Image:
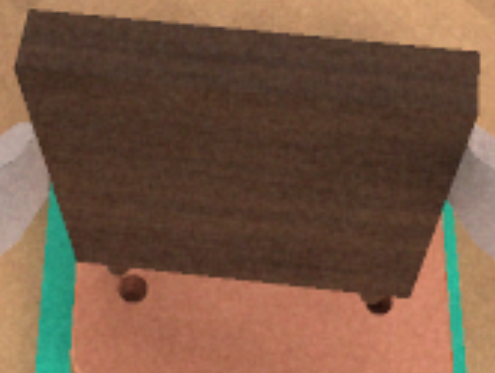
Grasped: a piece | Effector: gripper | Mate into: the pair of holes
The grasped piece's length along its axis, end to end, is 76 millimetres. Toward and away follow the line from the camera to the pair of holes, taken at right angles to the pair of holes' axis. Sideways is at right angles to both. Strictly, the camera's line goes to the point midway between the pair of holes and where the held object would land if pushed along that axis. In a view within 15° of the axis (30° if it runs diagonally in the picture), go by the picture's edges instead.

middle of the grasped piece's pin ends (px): (244, 279)
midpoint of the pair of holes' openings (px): (257, 295)
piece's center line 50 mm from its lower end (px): (245, 155)
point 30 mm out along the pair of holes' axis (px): (282, 239)
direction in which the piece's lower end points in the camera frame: [0.02, 0.46, 0.89]
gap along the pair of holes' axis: 5 mm
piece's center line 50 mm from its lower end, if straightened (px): (289, 169)
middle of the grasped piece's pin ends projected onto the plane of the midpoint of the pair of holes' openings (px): (240, 287)
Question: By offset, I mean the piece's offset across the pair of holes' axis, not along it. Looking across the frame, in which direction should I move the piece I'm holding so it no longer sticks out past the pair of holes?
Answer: To the right.
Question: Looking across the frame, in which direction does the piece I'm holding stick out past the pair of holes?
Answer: To the left.
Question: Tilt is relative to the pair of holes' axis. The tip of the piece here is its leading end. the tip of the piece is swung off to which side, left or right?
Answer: right
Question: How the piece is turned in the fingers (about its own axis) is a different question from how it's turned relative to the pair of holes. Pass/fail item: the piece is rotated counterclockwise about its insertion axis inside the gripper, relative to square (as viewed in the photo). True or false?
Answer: False
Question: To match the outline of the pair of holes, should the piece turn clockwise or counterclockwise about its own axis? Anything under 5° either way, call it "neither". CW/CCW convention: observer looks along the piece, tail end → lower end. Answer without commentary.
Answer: counterclockwise
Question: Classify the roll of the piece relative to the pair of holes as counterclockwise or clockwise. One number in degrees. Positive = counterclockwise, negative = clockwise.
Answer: -7
